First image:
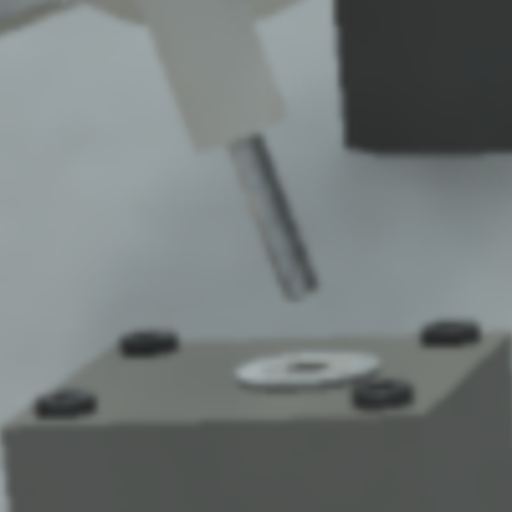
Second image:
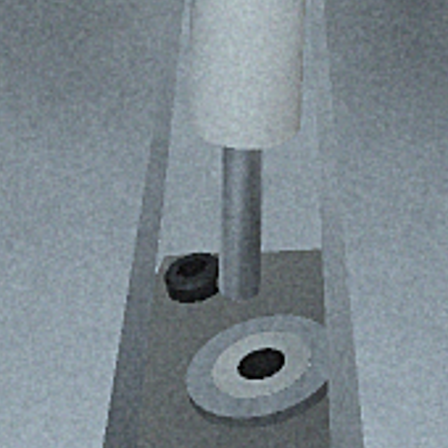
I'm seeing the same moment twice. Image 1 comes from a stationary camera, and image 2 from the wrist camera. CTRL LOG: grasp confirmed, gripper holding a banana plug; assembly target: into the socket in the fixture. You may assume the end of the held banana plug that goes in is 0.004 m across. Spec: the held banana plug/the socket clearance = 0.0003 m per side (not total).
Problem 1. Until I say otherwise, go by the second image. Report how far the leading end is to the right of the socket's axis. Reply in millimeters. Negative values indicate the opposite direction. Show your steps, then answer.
Leading end at [238, 292], socket at [261, 364]
Gap along the axis ≈ 7.5 mm
Pushed straight in, it lands at [258, 361]
Its miss has a component of 1.7 px left
Scale that way ≈ 10.47 px/mm
Offset = 1.7 / 10.47 = 0.2 mm
=> -0.2
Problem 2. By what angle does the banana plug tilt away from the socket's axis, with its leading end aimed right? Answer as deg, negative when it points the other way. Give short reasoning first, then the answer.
Leading end at [238, 292]
20 mm back along its center line: [244, 100]
If it were straight, that would be at [183, 102]
The difference has a component of 59.1 px right
At about 10.81 px/mm, that's 59.1 / 10.81 = 5.5 mm
Its top leans asin(5.5 / 20) = 16° that way, so its leading end points left
=> -16
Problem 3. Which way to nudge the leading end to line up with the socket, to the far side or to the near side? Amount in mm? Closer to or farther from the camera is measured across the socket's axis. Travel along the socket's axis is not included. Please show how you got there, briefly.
The second image: leading end at [238, 292], socket at [261, 364]
The first image: leading end at [304, 296], socket at [307, 367]
Let g be the gap along the axis, d the offset away from the second image's camera, and s the offset to the right in the second image
s ≈ -0.2 mm
In the second image it looks 6.5 mm out along the axis: 0.83 g + 0.56 d = 6.5
In the first image it looks 7.3 mm out along the axis: 0.98 g - 0.19 d - 0.03 s = 7.3
Solving: g = 7.5 mm, d = 0.4 mm
=> 0.4 mm to the near side
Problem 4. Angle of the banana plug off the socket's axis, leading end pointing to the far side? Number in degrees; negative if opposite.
4
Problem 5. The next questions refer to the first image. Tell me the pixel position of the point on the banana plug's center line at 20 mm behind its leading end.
[234, 114]
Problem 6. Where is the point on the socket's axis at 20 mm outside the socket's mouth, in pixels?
[292, 175]
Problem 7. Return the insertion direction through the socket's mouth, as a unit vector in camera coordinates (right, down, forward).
[0.08, 0.95, 0.32]
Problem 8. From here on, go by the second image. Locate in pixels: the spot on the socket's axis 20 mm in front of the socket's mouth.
[207, 177]
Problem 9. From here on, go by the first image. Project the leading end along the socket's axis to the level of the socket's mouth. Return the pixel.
[310, 368]
